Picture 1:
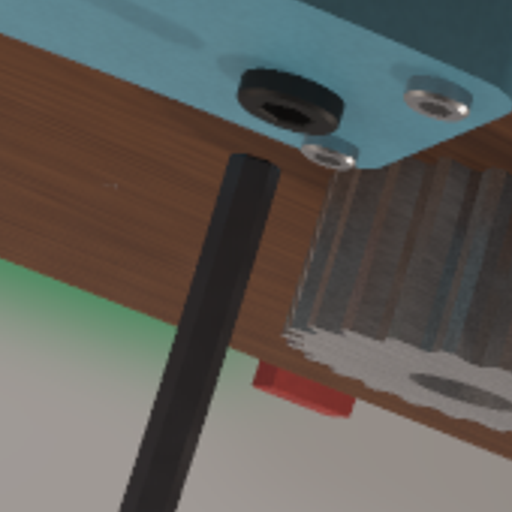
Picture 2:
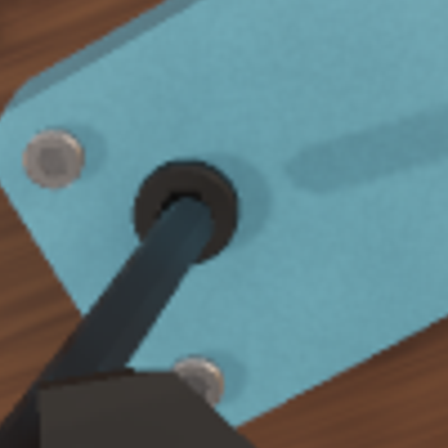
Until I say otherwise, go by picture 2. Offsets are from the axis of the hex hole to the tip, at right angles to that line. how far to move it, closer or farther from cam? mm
farther, 1.2 mm
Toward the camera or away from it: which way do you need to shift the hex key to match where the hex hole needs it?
Away
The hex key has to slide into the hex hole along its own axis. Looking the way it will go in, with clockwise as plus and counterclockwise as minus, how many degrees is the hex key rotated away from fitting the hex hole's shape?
+20°
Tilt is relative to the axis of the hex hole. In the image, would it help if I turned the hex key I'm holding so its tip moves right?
No
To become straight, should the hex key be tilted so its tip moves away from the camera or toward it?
It should be tilted so its tip moves toward the camera.
